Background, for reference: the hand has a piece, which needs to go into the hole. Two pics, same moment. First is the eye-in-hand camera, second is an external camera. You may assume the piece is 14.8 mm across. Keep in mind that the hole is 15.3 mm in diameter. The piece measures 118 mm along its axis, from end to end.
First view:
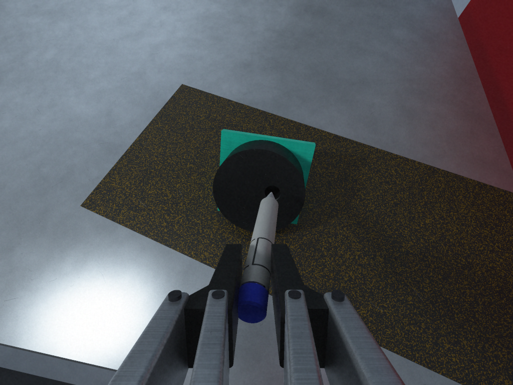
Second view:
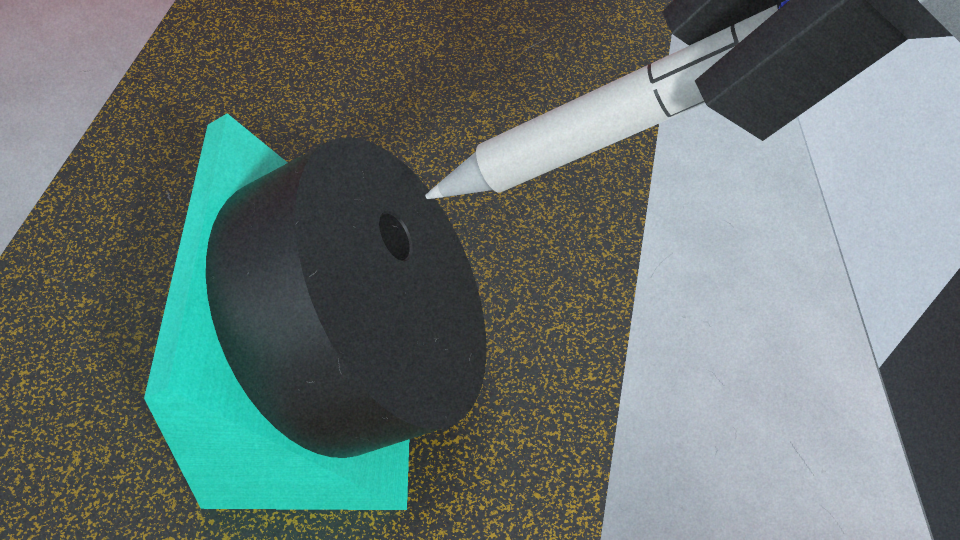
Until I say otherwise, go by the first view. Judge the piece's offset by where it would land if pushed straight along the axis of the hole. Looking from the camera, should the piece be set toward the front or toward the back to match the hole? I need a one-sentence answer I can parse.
It should be set toward the back.
